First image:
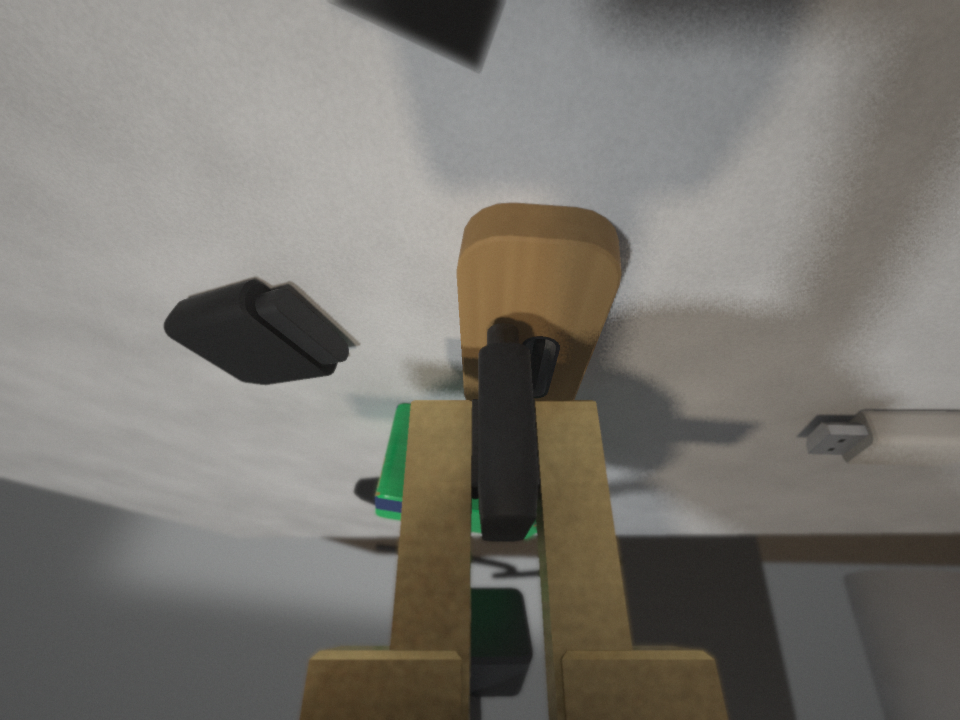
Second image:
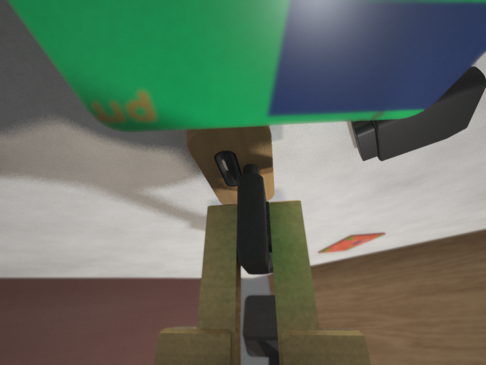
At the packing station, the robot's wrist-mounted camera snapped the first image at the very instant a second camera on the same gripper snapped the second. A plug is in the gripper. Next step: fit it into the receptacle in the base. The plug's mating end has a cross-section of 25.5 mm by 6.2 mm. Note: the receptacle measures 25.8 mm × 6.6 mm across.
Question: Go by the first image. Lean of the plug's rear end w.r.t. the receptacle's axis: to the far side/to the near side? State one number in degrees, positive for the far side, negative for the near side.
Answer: 3

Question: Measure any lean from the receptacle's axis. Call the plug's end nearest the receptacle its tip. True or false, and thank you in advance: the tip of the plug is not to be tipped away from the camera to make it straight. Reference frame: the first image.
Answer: False

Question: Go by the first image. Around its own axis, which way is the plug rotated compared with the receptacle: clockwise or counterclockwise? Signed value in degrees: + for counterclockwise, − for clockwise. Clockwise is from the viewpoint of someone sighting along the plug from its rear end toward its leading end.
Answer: 0

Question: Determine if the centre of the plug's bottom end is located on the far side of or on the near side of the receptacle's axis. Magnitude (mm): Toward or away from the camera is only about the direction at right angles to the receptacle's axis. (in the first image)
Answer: 8.1 mm to the near side

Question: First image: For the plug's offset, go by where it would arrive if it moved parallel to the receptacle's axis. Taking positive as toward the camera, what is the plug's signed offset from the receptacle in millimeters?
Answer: +8.1 mm

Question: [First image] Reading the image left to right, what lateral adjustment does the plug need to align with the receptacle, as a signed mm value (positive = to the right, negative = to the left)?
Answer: +8.1 mm

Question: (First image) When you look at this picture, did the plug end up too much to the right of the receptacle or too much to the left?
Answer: left

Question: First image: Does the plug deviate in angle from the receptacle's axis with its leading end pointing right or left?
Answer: Left

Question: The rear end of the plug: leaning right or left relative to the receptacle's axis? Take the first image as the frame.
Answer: Right
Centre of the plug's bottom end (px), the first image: (500, 356)
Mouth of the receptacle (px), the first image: (535, 370)
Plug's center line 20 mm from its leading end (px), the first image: (503, 444)
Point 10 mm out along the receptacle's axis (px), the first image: (533, 409)
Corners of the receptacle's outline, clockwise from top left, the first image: (526, 337), (558, 340), (543, 397), (517, 395)
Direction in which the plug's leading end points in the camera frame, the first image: [0.00, -0.86, 0.51]
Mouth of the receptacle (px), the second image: (230, 170)
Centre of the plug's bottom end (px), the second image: (253, 180)
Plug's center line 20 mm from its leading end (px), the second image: (254, 225)
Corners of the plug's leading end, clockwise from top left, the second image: (241, 164), (258, 163), (262, 193), (249, 194)
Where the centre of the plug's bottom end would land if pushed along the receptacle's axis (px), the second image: (252, 176)
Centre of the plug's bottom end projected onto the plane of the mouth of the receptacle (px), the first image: (501, 348)
